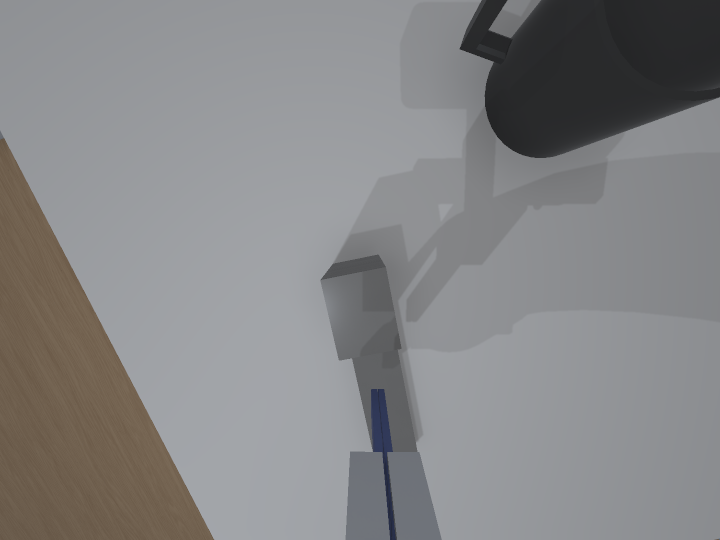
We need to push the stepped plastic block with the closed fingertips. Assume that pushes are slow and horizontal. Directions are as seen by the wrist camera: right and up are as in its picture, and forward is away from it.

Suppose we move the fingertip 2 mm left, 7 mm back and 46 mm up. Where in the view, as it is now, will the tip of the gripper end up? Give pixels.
(374, 331)

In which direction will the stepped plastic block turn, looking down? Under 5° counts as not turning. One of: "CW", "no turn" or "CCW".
no turn

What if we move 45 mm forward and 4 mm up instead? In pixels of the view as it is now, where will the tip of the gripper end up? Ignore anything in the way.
(373, 368)

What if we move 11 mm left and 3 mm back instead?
(359, 402)

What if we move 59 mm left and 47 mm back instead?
(257, 447)

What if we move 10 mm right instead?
(393, 400)

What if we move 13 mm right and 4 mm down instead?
(397, 406)

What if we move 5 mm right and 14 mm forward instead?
(383, 390)
